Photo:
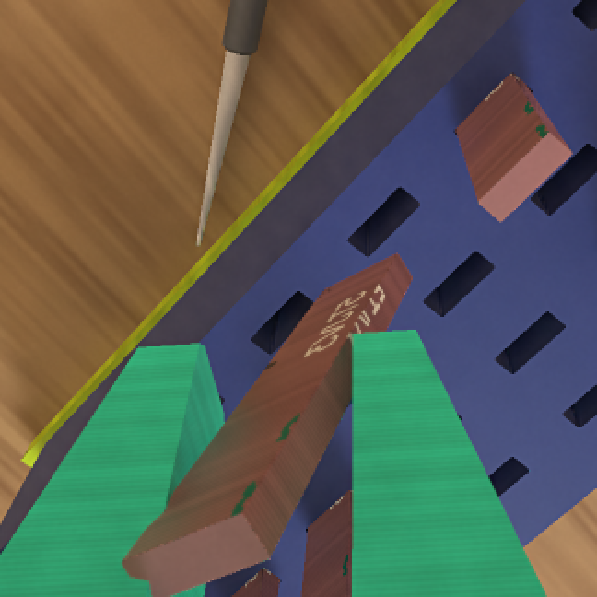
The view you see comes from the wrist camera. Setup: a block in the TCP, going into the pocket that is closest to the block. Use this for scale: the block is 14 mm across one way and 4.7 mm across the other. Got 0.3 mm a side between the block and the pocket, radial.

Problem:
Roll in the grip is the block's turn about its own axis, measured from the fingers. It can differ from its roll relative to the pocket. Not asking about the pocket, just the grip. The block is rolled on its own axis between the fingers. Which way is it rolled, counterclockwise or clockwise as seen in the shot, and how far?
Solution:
Counterclockwise, 27.5°

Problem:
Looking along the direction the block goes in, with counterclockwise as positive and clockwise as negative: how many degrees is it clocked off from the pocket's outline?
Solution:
-15.6°

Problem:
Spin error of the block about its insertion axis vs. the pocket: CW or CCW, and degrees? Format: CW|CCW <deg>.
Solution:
CW 15.6

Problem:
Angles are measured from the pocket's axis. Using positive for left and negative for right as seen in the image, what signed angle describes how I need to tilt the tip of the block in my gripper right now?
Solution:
14.1°

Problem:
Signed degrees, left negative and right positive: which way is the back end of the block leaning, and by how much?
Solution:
-14.1°

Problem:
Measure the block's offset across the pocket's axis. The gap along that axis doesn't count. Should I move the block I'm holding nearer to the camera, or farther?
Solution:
I should move it farther.

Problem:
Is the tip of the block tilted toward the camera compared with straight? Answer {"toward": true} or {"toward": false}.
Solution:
{"toward": false}

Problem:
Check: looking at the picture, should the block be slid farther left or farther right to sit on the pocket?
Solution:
Farther right

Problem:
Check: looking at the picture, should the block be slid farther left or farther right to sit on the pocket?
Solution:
Farther right
